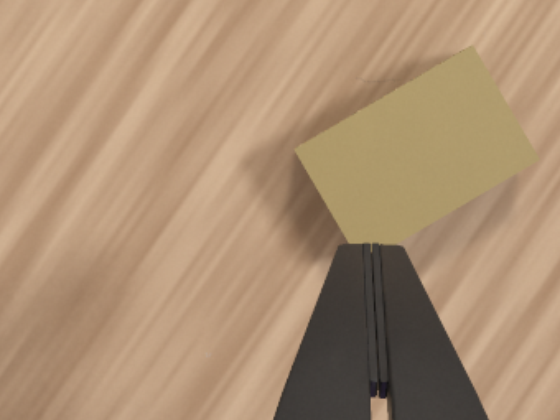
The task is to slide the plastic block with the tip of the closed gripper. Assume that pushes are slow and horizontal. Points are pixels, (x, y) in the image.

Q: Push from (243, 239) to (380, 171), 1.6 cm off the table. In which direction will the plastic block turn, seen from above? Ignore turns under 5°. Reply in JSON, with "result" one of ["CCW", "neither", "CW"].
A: {"result": "neither"}
